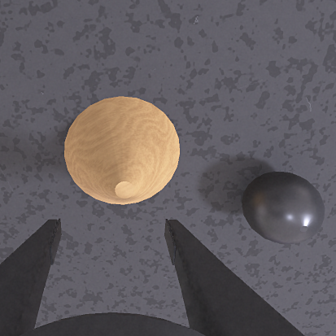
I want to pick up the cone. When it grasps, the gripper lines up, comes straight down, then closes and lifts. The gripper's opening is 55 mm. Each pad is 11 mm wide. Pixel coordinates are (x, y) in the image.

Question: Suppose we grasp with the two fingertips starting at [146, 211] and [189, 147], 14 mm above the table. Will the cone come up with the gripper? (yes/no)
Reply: no
